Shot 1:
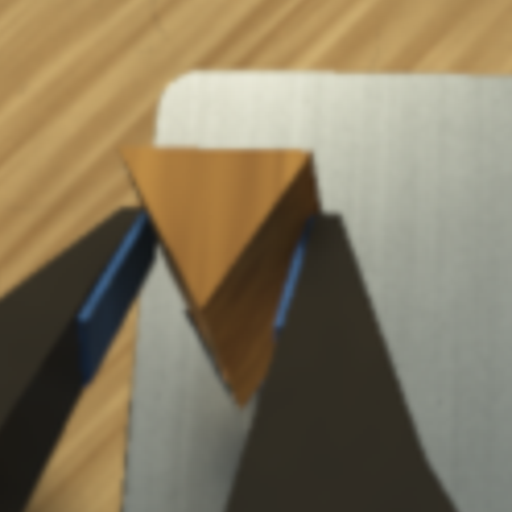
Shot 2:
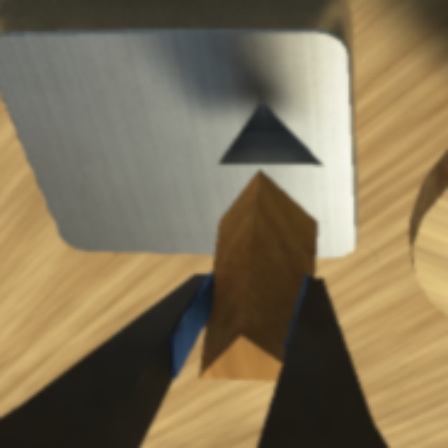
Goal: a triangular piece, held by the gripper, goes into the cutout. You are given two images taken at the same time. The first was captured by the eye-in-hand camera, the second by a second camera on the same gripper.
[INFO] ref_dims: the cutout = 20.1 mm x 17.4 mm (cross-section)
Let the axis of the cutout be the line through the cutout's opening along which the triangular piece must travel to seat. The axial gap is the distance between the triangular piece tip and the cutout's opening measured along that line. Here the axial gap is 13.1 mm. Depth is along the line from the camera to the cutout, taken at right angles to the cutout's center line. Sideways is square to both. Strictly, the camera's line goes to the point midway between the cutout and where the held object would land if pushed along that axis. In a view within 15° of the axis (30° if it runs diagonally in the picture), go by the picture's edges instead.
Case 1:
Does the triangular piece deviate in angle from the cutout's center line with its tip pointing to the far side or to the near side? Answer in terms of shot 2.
near side
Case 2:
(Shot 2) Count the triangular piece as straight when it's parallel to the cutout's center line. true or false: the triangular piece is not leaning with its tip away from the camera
true
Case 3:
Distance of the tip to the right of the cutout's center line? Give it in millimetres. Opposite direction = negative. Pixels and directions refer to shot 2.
1
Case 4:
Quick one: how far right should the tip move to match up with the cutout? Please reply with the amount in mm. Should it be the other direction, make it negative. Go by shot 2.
-1
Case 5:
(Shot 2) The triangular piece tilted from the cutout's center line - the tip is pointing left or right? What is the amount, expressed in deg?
0 degrees
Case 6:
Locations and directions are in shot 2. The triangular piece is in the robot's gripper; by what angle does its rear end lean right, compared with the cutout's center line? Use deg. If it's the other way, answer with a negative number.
0
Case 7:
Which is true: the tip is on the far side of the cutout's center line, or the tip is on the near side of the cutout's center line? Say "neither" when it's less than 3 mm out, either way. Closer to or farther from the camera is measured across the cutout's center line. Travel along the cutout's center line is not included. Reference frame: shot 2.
neither
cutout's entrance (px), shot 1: (267, 360)
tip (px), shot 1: (247, 318)
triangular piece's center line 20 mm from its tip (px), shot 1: (224, 246)
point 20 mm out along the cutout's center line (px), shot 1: (247, 303)
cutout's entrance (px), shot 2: (267, 144)
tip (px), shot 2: (265, 204)
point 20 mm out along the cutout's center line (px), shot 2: (257, 234)
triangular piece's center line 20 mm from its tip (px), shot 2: (255, 305)
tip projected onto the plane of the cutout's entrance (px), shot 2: (272, 146)
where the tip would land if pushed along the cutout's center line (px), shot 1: (260, 354)
